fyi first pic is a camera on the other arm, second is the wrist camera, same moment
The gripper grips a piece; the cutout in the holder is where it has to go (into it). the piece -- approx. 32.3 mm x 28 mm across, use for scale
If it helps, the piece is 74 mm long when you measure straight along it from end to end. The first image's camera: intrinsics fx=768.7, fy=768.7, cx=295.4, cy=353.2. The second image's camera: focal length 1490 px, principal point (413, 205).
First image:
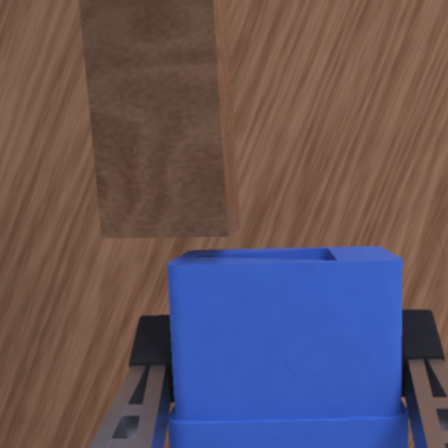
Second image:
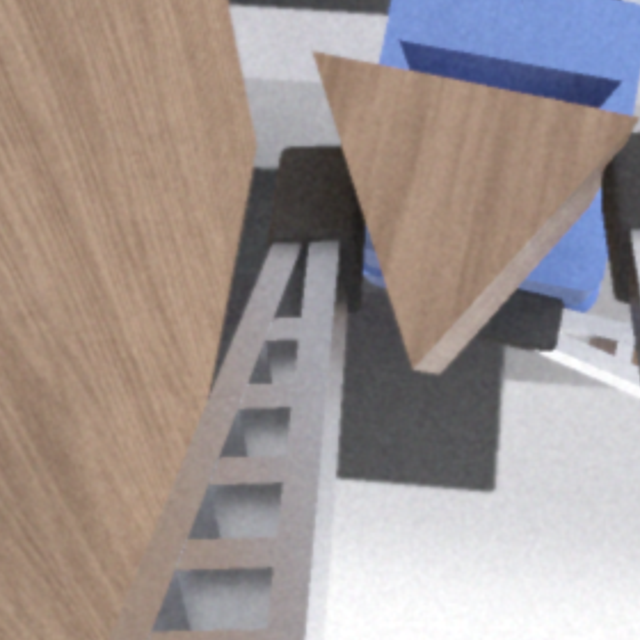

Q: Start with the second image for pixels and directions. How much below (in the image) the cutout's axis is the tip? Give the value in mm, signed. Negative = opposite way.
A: 19
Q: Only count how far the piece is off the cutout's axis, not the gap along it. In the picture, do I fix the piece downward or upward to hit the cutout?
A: Fix it upward in the picture.
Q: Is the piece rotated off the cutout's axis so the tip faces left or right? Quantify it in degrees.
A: 0°
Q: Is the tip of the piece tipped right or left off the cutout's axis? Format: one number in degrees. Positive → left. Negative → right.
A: 0
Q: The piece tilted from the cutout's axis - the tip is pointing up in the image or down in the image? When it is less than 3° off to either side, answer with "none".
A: none
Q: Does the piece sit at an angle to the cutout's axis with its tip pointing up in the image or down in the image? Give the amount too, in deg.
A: 1° up
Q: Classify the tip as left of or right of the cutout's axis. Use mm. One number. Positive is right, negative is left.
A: -5
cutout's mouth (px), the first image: (284, 254)
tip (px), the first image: (190, 234)
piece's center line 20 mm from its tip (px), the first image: (183, 135)
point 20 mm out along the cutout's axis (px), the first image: (282, 155)
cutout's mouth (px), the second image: (498, 124)
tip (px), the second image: (466, 247)
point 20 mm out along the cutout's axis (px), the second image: (499, 95)
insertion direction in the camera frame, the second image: [0.05, 0.14, 0.99]
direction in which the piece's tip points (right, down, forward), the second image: [0.05, 0.12, 0.99]
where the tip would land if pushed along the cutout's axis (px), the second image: (466, 250)
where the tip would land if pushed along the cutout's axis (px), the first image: (191, 256)
